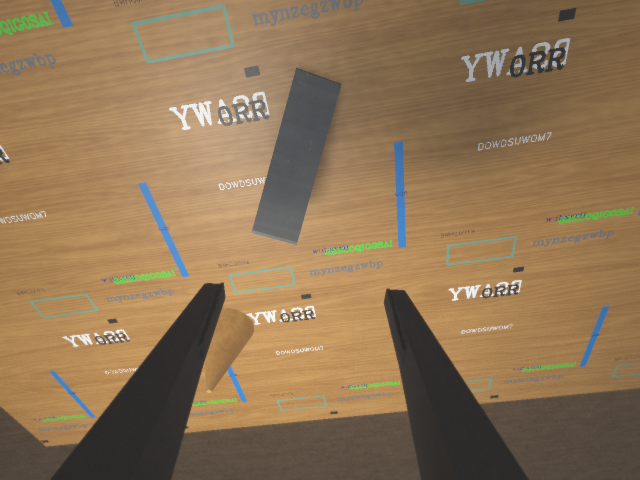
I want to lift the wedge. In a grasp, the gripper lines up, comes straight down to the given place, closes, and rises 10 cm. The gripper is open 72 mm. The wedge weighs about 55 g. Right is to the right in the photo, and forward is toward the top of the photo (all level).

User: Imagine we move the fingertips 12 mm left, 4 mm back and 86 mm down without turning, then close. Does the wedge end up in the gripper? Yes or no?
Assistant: Yes

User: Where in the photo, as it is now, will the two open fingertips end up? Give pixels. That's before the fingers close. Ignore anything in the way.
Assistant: (236, 209) and (344, 213)

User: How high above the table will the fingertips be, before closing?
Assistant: 15 mm

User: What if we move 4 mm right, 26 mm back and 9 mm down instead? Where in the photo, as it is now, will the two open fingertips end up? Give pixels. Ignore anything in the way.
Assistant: (244, 316) and (385, 320)

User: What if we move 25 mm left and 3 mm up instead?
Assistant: (166, 294) and (330, 300)

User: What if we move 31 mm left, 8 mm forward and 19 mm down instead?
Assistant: (166, 250) and (316, 256)

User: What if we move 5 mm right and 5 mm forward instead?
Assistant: (233, 281) and (396, 287)

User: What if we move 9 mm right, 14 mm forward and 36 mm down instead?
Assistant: (253, 222) and (392, 228)

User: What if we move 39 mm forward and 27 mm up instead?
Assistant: (188, 252) and (410, 260)

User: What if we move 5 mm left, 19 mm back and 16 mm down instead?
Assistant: (227, 297) and (366, 301)
